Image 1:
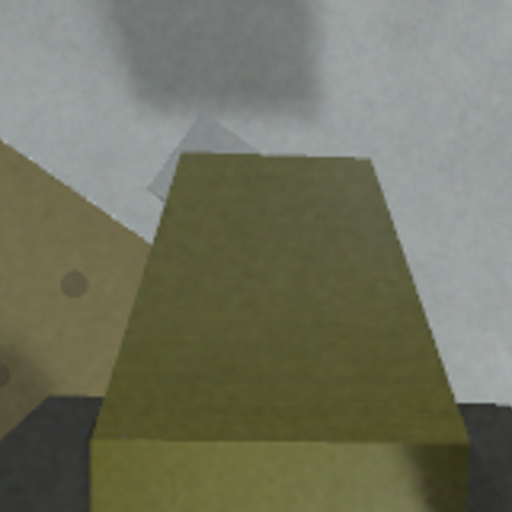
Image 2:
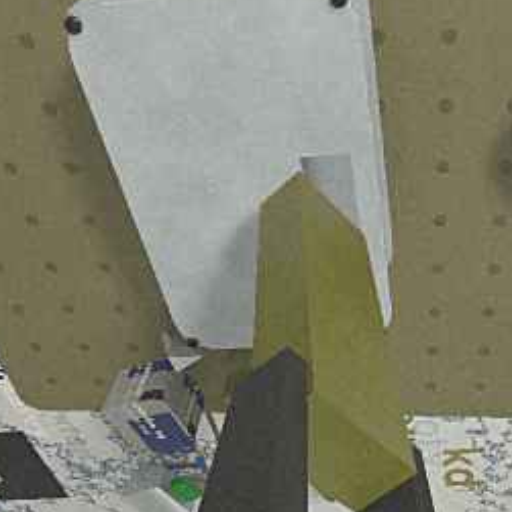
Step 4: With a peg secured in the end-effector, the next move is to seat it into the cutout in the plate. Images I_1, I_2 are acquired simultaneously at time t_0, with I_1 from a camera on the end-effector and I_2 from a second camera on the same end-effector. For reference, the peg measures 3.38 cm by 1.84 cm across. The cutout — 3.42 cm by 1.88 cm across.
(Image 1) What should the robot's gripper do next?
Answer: Swing the peg's tail end 10° up in the image, pivoting on its tip. Turn it 34° clockwise, as seen from its tail end. Shift the peg 5.2 mm left and 1.0 mm down in the image. Then guide it straight in.

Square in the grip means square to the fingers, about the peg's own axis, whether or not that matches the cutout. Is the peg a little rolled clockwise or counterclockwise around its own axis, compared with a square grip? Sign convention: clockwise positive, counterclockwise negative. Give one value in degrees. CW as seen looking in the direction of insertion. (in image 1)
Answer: 0
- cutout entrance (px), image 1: (245, 200)
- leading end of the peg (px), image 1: (274, 204)
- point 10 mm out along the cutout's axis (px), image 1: (245, 205)
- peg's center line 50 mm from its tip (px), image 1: (276, 299)
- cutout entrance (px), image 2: (331, 197)
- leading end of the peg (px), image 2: (313, 220)
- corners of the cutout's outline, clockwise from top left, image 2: (298, 157), (350, 153), (361, 233), (313, 236)
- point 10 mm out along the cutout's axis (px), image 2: (328, 211)
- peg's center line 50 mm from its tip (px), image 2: (321, 298)
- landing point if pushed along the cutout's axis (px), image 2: (319, 189)
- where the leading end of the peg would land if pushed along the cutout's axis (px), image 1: (272, 195)

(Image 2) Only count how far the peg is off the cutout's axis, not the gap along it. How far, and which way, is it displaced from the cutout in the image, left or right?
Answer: 4.8 mm left
